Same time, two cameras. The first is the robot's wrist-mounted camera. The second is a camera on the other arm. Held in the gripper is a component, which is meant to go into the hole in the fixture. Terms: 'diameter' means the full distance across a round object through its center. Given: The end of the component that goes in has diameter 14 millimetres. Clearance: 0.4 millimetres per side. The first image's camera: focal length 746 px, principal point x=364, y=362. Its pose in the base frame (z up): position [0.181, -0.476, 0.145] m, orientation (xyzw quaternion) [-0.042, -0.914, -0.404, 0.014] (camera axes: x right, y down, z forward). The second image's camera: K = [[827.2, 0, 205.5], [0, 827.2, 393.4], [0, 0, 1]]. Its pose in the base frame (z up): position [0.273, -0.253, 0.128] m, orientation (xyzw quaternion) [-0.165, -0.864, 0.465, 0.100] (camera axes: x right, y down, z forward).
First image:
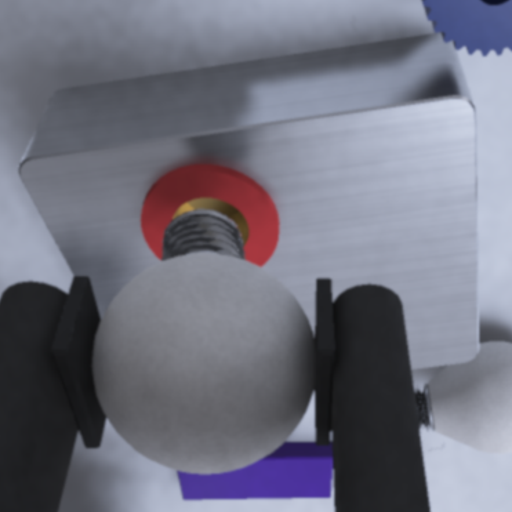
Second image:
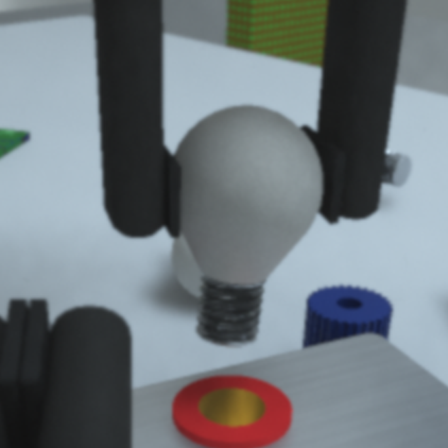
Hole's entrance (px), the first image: x=210, y=229
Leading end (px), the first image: x=203, y=242
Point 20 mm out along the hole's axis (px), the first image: x=201, y=300
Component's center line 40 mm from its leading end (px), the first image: x=210, y=402
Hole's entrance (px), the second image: x=232, y=406
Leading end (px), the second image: x=226, y=335
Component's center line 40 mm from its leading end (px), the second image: x=249, y=146
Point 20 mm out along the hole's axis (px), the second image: x=235, y=325
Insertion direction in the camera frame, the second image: [-0.02, 0.84, 0.55]
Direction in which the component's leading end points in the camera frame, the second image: [-0.10, 0.90, 0.43]
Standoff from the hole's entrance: 13.5 mm
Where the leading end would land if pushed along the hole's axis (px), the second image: x=224, y=387
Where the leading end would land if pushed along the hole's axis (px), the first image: x=209, y=196

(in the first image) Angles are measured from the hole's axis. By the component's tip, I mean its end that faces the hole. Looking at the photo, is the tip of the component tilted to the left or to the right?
To the left.

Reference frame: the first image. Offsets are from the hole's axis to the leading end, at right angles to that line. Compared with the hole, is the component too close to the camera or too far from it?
Too close

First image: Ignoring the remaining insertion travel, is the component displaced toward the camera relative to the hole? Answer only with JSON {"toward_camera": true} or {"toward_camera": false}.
{"toward_camera": true}

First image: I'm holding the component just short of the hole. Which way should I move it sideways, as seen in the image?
Right.

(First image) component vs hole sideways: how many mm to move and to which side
1.1 mm, right

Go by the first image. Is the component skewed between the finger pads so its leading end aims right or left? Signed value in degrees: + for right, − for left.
-7

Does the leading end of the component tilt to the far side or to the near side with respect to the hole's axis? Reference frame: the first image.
Far side

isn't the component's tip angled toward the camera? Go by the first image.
no
